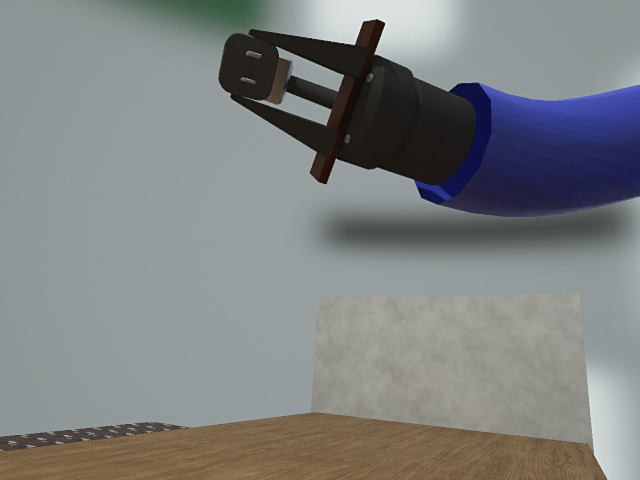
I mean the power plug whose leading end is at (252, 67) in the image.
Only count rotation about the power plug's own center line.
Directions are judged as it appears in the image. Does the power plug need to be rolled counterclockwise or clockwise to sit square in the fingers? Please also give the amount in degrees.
clockwise, 4.4 degrees
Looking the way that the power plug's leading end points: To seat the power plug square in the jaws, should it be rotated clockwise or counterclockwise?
counterclockwise
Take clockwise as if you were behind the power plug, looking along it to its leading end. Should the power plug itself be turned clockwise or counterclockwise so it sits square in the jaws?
counterclockwise
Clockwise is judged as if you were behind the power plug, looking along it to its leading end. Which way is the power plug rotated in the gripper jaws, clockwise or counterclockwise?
clockwise
